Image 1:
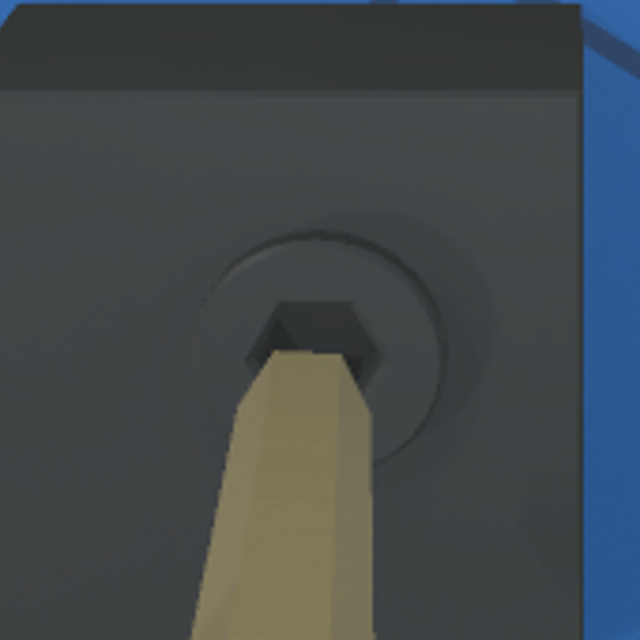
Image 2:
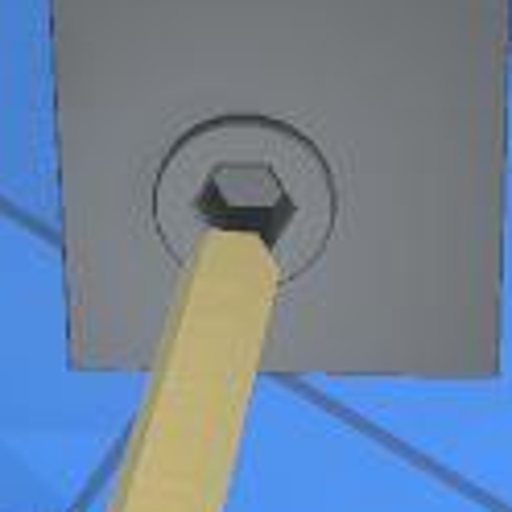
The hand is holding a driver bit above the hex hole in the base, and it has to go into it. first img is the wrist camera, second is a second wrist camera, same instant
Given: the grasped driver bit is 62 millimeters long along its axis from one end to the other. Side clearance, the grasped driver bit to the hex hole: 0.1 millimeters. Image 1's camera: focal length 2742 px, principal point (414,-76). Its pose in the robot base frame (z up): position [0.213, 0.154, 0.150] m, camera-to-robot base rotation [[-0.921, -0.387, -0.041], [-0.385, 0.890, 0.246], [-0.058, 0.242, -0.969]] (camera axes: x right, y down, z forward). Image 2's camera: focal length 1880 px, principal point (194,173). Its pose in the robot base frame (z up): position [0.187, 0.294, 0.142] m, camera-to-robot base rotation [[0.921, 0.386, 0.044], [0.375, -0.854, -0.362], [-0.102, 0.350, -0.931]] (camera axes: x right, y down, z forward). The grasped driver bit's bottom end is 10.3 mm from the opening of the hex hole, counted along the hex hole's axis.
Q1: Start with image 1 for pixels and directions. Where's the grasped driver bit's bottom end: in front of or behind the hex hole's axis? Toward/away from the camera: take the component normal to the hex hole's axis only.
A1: In front
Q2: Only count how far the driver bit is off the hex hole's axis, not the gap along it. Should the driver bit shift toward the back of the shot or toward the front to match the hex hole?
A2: Toward the back
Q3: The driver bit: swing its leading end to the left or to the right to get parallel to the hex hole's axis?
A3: Right
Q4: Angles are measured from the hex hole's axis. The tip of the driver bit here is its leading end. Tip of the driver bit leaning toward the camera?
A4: No
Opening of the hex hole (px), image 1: (318,361)
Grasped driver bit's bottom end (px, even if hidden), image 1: (304,407)
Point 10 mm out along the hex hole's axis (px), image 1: (304,423)
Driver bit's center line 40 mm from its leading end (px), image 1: (287,589)
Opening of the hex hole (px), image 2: (243,207)
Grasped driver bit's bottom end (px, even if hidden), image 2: (233,262)
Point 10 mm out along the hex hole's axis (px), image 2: (234,249)
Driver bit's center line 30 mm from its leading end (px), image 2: (171,485)
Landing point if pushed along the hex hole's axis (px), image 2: (242,219)
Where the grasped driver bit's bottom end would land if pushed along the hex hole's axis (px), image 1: (319,345)
